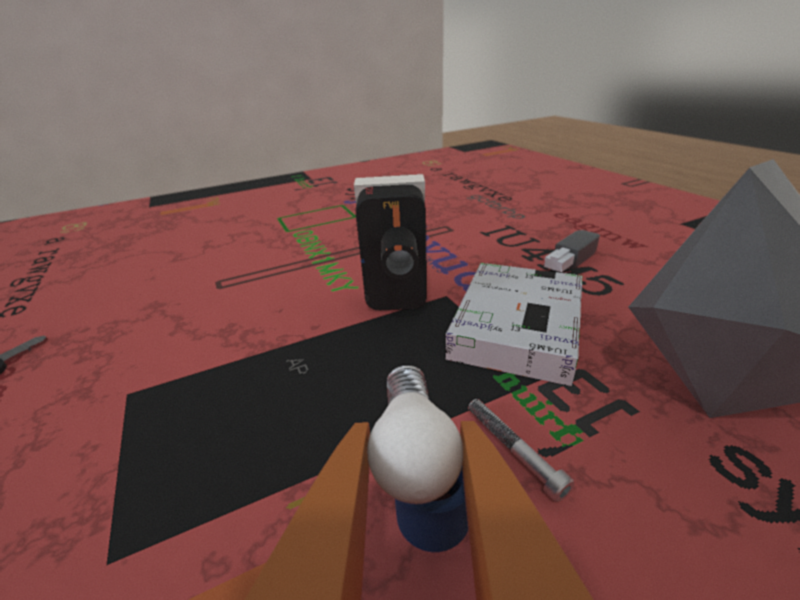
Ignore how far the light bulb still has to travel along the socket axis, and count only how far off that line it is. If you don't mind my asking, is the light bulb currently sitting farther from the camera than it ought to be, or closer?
farther
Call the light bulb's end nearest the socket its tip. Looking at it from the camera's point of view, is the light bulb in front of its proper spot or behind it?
behind
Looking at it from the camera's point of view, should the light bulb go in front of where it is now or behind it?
front
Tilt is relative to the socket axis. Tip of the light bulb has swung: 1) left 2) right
1
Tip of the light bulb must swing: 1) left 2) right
2
